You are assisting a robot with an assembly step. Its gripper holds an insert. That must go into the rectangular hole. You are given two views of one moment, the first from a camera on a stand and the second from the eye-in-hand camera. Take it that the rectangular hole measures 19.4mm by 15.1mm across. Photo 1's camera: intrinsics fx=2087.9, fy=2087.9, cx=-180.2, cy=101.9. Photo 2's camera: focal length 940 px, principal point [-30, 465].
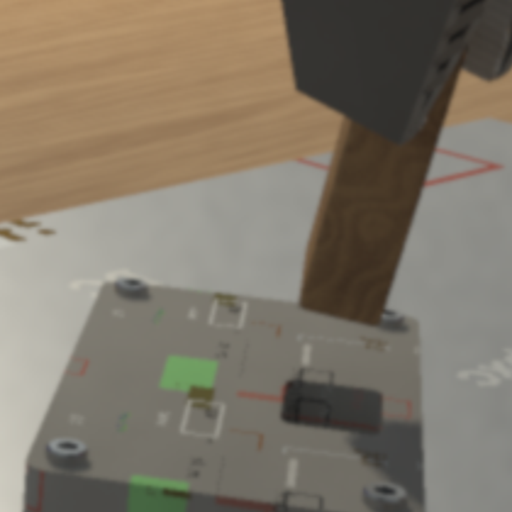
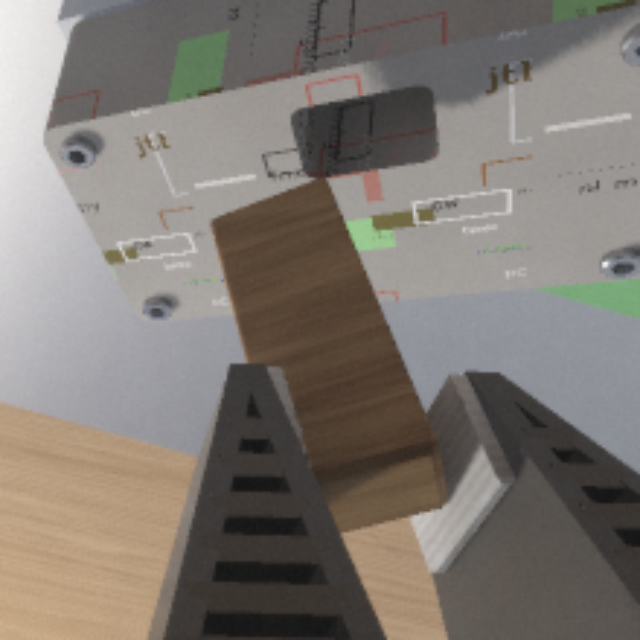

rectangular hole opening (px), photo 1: [332, 406]
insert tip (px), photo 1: [340, 290]
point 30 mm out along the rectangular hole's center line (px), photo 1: [352, 219]
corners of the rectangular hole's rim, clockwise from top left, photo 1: [285, 378], [383, 390], [382, 436], [279, 422]
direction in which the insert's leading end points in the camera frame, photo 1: [-0.10, 0.83, 0.55]
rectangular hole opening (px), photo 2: [364, 135]
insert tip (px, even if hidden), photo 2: [274, 226]
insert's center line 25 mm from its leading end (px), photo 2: [312, 339]
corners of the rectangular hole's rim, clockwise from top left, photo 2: [287, 110], [432, 82], [440, 159], [305, 180]
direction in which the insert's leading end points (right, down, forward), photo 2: [0.01, -0.76, 0.65]
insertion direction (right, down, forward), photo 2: [0.23, -0.89, 0.40]
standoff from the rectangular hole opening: 0.0150 m
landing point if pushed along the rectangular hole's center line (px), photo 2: [283, 151]
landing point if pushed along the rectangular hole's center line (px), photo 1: [331, 379]
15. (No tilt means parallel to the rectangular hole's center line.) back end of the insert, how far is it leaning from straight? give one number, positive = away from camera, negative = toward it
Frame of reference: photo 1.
-18°
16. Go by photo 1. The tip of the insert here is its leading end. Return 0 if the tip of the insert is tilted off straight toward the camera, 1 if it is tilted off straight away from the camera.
1
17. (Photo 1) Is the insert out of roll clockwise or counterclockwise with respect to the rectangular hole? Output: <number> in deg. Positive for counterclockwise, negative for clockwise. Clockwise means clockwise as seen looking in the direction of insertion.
1
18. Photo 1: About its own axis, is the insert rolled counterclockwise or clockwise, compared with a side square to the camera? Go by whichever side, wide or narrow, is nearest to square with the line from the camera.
counterclockwise
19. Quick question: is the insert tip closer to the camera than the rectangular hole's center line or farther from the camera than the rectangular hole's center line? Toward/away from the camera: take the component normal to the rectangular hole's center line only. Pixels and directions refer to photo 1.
farther
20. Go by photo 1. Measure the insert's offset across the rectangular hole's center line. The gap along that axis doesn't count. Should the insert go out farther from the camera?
No
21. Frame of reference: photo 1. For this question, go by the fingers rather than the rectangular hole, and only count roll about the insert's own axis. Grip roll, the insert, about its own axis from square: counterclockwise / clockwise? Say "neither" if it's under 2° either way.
counterclockwise
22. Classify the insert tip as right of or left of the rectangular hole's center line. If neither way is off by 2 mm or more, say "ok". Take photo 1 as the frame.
ok
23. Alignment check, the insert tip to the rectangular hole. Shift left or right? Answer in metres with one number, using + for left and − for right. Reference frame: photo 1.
-0.0006
